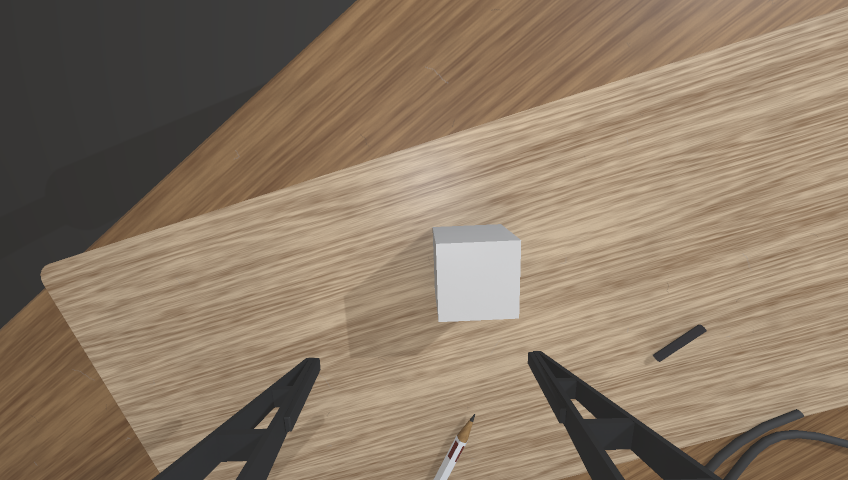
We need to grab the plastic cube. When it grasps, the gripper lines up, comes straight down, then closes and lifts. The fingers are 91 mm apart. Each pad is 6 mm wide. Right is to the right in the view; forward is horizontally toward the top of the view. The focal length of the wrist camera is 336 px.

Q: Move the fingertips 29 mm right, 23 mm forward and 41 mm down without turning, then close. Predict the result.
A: The fingers miss it, and close on air.

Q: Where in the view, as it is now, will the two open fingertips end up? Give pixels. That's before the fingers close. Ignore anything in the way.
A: (392, 280) and (560, 275)

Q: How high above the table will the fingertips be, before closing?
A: 52 mm

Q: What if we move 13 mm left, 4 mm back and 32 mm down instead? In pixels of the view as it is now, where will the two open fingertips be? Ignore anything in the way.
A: (313, 335) and (484, 330)

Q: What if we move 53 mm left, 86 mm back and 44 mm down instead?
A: (264, 445) and (410, 440)

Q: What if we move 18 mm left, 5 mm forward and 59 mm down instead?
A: (318, 298) and (468, 294)

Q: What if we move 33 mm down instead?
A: (338, 326) and (508, 321)

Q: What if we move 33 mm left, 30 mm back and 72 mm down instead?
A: (305, 340) and (441, 336)

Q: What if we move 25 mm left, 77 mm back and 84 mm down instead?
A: (325, 388) and (449, 385)

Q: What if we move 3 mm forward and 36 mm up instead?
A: (288, 419) and (562, 410)
